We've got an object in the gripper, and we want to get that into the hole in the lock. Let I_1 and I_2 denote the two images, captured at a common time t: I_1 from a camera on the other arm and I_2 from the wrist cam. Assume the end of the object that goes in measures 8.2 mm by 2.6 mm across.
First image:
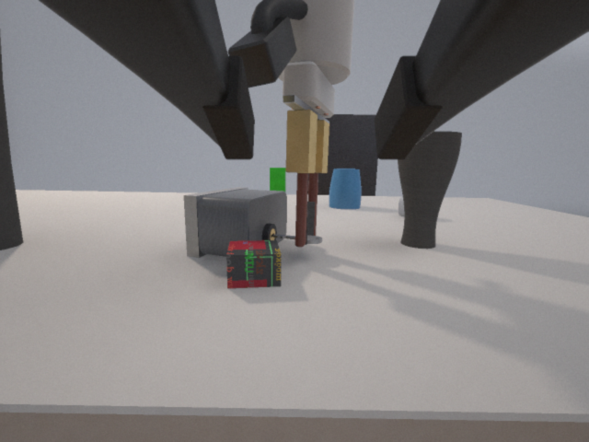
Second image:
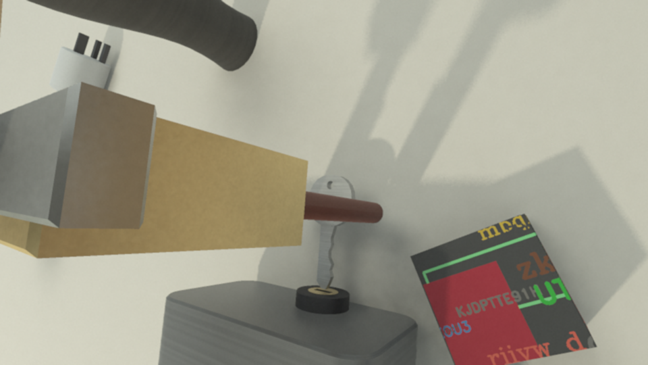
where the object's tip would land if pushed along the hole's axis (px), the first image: [272, 235]
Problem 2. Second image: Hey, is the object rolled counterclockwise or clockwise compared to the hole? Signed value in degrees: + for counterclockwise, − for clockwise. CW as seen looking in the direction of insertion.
-2
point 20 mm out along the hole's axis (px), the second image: [326, 247]
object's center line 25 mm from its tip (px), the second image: [328, 234]
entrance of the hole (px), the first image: [272, 235]
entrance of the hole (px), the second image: [323, 291]
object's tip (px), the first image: [273, 235]
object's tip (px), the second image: [324, 288]
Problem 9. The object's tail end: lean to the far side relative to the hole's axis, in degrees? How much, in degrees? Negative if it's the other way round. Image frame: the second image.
0
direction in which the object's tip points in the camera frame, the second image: [-0.08, 0.99, -0.10]
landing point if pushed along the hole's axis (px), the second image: [324, 291]
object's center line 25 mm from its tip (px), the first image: [295, 238]
